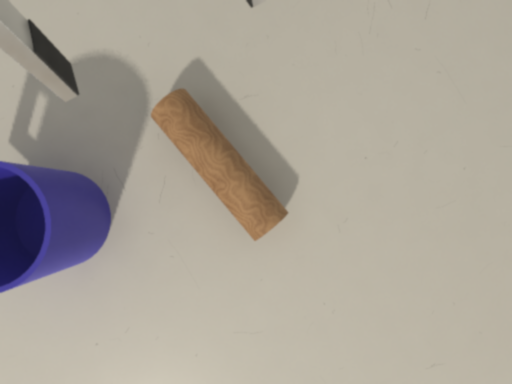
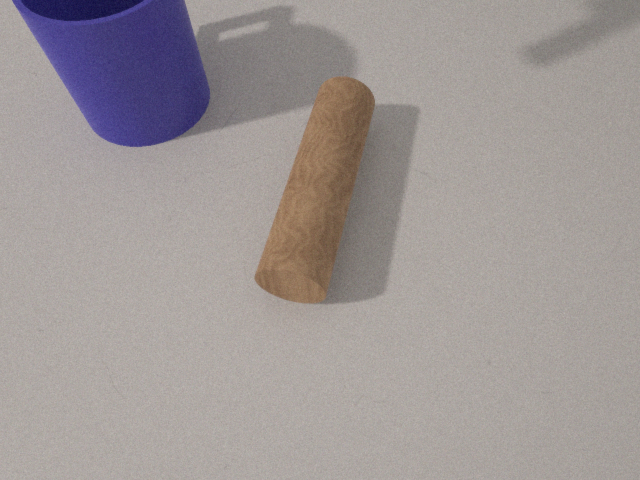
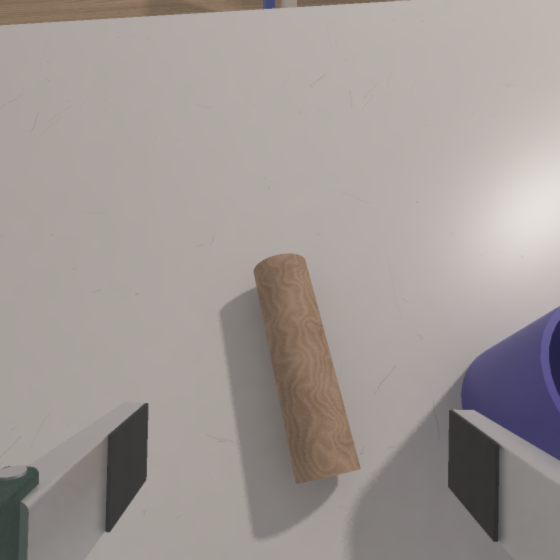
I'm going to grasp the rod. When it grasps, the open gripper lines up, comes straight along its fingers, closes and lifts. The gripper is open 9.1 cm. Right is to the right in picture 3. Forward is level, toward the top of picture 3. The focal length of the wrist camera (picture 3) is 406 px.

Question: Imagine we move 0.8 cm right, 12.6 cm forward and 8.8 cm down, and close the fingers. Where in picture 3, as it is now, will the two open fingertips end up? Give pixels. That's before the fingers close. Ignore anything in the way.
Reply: (228, 238) and (371, 241)

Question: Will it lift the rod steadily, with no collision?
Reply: No.
